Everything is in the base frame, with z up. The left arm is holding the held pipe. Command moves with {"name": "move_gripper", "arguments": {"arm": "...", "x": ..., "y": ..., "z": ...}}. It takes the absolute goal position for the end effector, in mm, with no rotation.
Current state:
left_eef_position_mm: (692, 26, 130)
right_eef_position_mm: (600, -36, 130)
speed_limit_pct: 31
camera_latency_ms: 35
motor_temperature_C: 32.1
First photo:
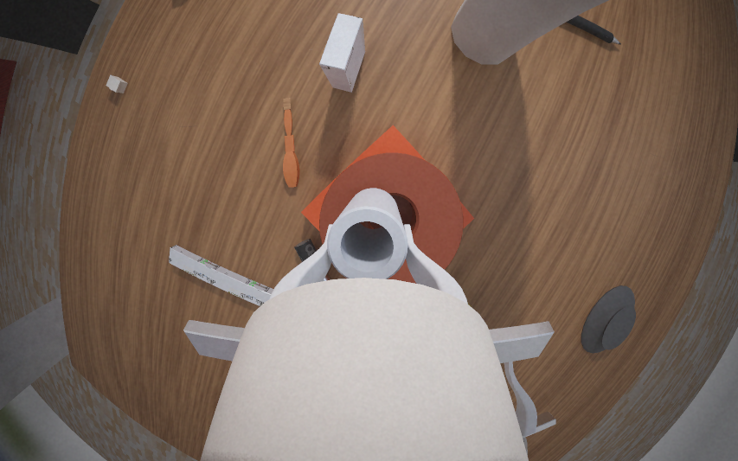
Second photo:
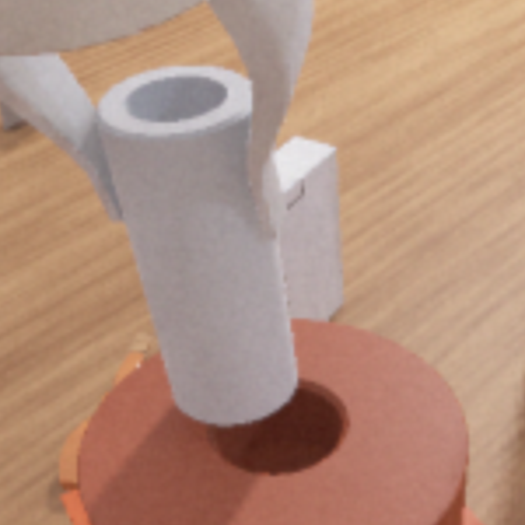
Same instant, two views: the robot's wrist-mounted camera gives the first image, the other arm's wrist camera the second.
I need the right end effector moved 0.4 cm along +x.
{"name": "move_gripper", "arguments": {"arm": "right", "x": 604, "y": -36, "z": 130}}
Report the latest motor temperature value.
32.1 C
